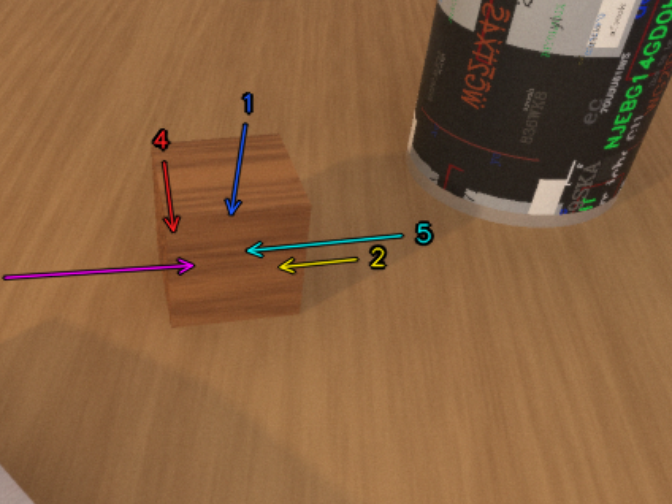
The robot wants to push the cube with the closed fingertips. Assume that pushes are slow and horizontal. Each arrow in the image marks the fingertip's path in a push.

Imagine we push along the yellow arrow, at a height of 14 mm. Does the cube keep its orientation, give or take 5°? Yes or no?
No
